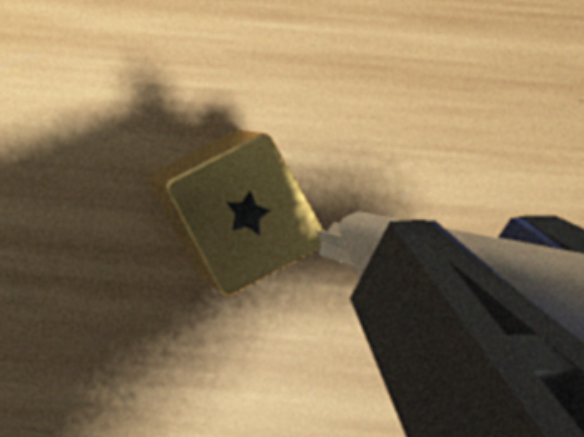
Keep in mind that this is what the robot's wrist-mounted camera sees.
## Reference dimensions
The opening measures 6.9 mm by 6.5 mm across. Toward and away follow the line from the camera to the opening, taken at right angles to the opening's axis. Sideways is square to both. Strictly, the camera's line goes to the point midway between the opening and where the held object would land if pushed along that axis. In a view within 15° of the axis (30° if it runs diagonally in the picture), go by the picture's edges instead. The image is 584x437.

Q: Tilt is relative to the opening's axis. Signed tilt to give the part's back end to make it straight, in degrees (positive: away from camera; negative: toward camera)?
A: -7°
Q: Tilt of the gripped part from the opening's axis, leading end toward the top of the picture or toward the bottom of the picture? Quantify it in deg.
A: down, 6°
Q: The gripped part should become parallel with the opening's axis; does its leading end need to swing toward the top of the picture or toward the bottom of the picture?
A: up
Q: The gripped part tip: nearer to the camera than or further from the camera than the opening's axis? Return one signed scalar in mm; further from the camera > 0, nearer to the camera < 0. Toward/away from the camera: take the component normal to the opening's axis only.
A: +5.3
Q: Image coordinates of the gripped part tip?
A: (330, 241)
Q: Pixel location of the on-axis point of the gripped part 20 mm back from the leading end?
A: (509, 290)
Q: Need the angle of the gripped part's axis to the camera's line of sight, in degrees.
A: 47°
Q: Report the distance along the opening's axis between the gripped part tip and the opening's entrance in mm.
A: 10.8 mm
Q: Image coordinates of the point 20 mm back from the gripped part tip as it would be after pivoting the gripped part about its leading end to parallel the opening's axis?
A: (482, 301)
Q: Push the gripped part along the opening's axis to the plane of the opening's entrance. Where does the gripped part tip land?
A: (279, 221)
